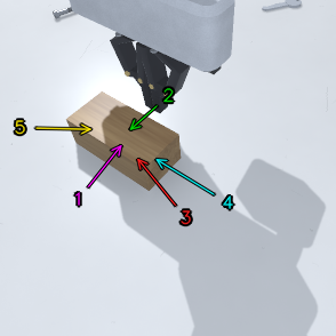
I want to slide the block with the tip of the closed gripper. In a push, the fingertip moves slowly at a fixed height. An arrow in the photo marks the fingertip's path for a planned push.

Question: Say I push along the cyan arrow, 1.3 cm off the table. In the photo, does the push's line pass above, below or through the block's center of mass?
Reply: Through it

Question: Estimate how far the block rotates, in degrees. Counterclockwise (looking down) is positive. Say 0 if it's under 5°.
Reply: 0
